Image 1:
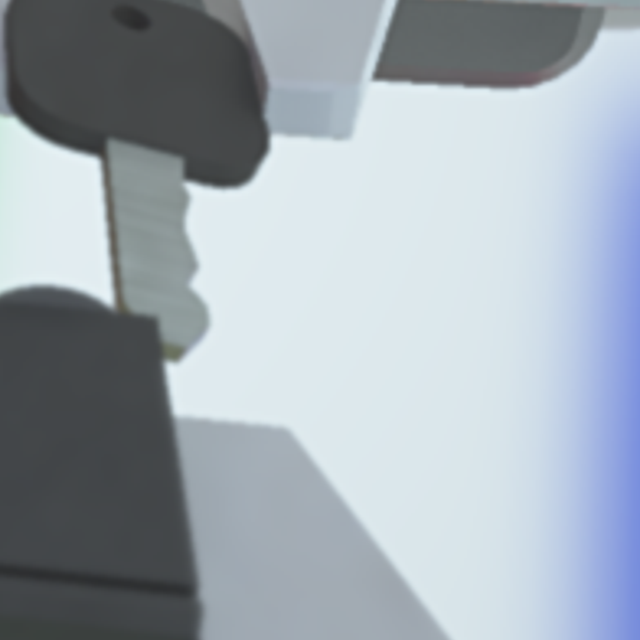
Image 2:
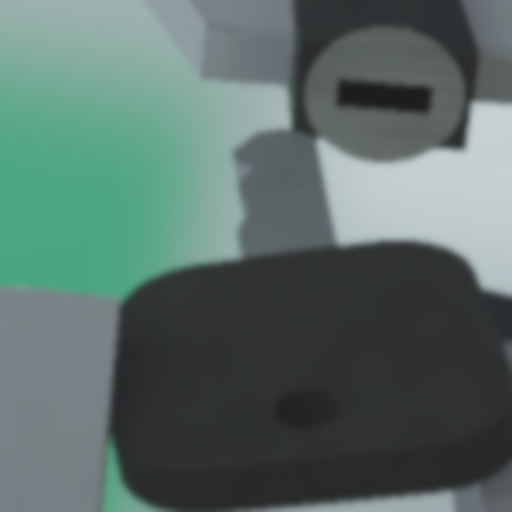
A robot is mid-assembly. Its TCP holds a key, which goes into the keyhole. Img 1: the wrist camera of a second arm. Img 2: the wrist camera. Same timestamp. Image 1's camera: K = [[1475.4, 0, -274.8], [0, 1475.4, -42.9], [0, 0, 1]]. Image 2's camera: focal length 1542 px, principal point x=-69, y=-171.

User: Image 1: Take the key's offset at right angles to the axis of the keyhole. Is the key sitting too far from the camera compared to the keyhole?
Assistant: Yes
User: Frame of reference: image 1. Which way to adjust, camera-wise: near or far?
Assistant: Near.
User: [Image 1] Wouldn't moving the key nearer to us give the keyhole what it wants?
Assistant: Yes
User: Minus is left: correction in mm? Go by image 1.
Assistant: -9 mm
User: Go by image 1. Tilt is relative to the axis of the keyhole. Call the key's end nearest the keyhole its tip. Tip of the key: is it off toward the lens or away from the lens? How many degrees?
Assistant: Away from the lens, 7°
